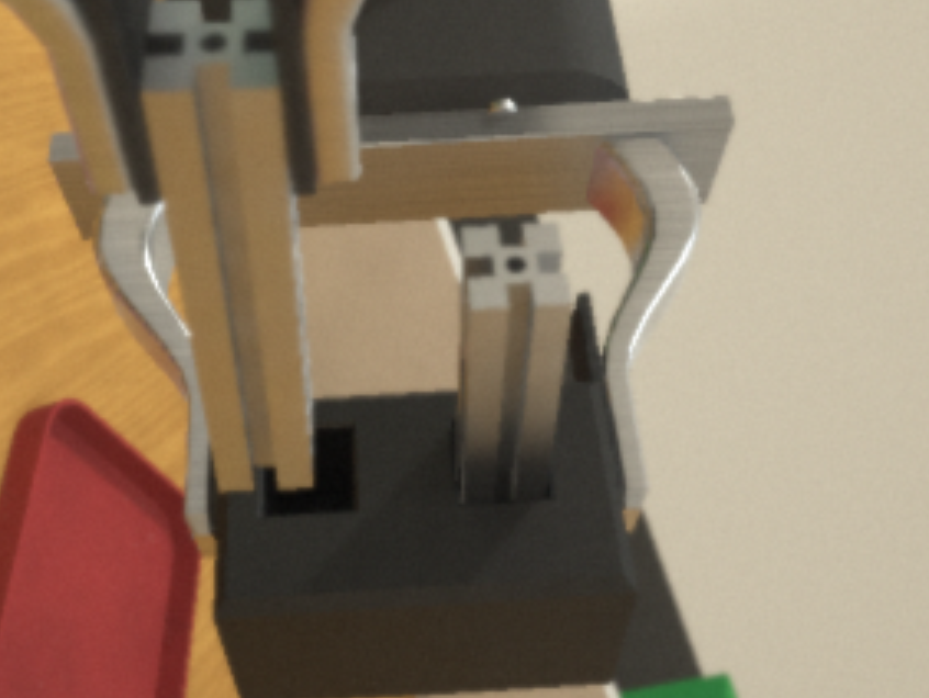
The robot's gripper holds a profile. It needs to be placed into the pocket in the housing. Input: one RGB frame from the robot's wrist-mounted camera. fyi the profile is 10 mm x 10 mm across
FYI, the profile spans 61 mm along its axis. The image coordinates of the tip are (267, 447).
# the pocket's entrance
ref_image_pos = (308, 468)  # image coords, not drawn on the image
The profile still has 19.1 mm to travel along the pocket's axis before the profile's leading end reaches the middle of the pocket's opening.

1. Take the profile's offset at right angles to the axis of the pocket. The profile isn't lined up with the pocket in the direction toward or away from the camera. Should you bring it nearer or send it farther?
Farther
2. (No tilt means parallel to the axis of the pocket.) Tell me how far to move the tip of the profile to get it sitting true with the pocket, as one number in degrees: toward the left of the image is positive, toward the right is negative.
-2°
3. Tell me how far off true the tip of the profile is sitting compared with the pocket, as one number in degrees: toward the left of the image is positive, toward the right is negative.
2°
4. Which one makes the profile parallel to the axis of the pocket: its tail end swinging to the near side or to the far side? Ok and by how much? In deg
near side, 1 deg
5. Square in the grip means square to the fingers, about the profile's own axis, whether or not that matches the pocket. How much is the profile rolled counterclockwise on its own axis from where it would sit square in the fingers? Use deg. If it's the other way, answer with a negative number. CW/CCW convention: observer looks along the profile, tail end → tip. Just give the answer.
0
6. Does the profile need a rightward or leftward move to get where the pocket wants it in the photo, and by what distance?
Rightward, 4.2 mm
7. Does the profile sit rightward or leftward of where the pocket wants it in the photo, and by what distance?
Leftward, 4.2 mm
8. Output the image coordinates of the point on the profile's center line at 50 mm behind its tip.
(226, 140)
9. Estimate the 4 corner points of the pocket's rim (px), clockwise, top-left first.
(263, 429), (351, 424), (354, 508), (262, 513)
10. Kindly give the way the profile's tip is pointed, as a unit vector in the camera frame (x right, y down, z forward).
[0.00, 0.70, 0.72]
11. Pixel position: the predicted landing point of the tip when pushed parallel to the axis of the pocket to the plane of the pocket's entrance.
(282, 522)
